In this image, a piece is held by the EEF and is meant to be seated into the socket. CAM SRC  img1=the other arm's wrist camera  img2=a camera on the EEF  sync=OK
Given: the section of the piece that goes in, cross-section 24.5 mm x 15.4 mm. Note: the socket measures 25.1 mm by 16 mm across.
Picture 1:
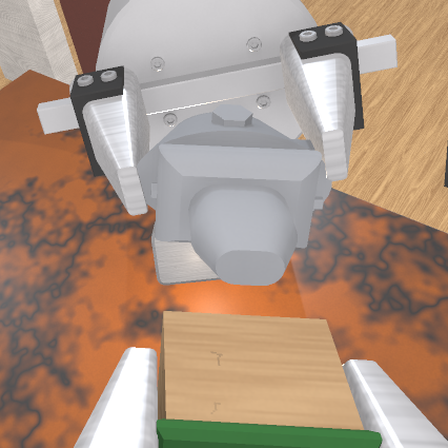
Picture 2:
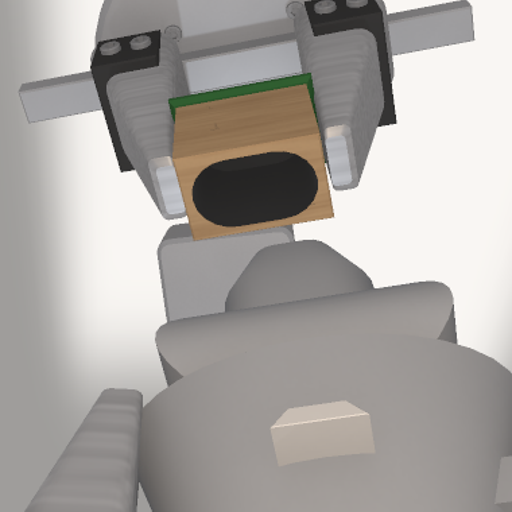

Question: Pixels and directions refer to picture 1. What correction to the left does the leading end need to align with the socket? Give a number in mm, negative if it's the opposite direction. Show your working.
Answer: Leading end at x=250, y=268, socket at x=238, y=353
Gap along the axis ≈ 20.0 mm
Pushed straight in, it lands at x=266, y=345
Its miss has a component of 29.9 px to the right
Scale that way ≈ 5.44 px/mm
Offset = 29.9 / 5.44 = 5.5 mm
Final answer: 5.5
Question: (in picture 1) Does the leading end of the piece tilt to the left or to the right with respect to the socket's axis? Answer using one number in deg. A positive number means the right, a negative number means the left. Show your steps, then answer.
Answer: Leading end at x=250, y=268
50 mm back along its center line: x=225, y=150
If it were straight, that would be at x=223, y=147
The difference has a component of 1.0 px to the right
At about 3.43 px/mm, that's 1.0 / 3.43 = 0.3 mm
Its tail end leans asin(0.3 / 50) = 0° that way
Final answer: 0
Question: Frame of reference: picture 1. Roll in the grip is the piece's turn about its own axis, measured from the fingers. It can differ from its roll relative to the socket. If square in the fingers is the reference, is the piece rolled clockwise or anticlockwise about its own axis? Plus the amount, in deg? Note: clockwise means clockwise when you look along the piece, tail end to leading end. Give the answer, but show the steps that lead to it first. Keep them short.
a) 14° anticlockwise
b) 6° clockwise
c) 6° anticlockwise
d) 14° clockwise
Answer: Across its leading end, its midline runs from x=215, y=266 to x=284, y=269
Square in the fingers, that would run from x=216, y=273 to x=284, y=263
So it's rolled about 14° anticlockwise
Final answer: a
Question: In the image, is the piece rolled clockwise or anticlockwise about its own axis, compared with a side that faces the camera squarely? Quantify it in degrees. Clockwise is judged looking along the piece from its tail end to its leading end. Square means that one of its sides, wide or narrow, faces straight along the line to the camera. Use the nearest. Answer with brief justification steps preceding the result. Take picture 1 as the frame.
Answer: Across its leading end, its midline runs from x=215, y=266 to x=284, y=269
Square to the camera, that would run from x=216, y=273 to x=284, y=262
So it's rolled about 15° anticlockwise
Final answer: 15° anticlockwise
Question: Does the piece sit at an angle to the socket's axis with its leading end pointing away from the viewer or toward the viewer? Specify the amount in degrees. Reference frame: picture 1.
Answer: 1° toward
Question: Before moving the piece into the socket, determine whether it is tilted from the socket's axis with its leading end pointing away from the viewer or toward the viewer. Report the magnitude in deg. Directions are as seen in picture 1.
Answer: 1° toward
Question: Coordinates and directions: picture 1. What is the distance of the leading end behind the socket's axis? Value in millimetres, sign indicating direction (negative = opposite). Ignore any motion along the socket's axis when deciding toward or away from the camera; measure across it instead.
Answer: -1.2
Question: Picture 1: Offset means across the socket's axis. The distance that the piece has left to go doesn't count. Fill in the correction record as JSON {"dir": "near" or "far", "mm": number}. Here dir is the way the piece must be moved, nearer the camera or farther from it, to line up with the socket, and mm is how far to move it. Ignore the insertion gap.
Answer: {"dir": "far", "mm": 1.2}
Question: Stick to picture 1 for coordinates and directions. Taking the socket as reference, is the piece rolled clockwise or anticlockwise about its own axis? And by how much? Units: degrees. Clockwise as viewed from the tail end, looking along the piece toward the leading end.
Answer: 1° clockwise
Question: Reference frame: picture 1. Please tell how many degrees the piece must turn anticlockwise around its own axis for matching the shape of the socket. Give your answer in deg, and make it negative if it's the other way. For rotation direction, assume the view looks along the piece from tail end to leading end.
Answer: 1
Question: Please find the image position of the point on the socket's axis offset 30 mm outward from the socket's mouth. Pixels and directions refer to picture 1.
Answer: x=220, y=245
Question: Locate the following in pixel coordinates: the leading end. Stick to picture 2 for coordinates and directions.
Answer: x=292, y=264
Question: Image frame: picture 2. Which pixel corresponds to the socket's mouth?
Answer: x=254, y=189
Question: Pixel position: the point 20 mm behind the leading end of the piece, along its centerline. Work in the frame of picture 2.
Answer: x=308, y=352
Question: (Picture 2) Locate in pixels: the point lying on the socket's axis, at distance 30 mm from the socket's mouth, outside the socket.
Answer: x=266, y=298
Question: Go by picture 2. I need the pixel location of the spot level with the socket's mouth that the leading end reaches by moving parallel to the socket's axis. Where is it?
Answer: x=281, y=196
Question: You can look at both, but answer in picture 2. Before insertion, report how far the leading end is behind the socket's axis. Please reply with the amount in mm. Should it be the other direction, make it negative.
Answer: 2.2
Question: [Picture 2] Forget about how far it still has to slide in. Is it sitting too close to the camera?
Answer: No
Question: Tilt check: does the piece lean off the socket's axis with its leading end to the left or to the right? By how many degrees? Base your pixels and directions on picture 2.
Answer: 1° left
